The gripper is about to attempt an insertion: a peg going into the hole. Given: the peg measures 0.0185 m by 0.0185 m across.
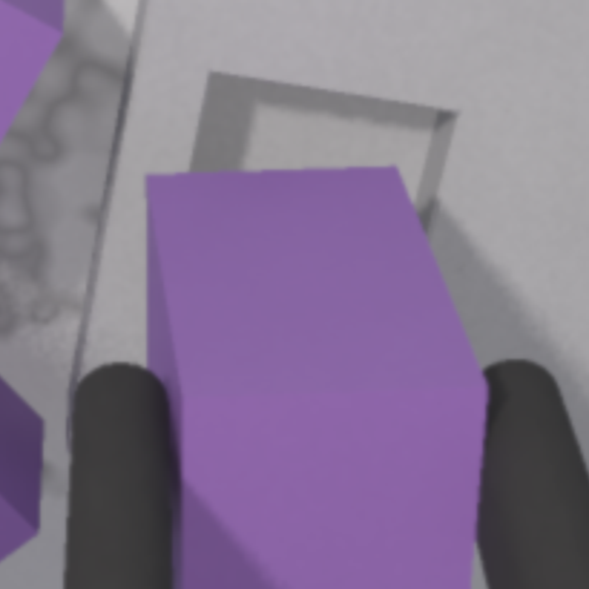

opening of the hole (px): (309, 210)
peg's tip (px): (268, 283)
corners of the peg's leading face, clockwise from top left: (145, 174), (396, 165), (384, 385), (147, 395)
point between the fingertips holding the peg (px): (313, 423)
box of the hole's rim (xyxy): [167, 75, 459, 336]
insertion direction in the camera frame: [-0.01, -0.50, 0.86]
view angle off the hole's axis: 24°
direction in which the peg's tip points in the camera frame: [-0.06, -0.51, 0.86]
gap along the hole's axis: 6.7 mm
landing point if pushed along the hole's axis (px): (263, 245)
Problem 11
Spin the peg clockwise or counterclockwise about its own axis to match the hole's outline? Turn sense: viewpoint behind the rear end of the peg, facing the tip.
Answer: clockwise
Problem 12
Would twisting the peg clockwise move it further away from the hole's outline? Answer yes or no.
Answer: No
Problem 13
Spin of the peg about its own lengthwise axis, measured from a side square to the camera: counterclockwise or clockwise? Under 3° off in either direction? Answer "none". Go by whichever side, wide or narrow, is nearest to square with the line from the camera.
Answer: clockwise
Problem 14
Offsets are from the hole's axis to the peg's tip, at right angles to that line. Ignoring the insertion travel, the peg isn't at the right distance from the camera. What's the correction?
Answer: Bring it closer to the camera.
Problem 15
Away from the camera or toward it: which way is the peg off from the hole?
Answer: away
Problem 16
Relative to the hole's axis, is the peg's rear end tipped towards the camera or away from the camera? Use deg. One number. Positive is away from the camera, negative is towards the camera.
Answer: 1
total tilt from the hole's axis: 3°
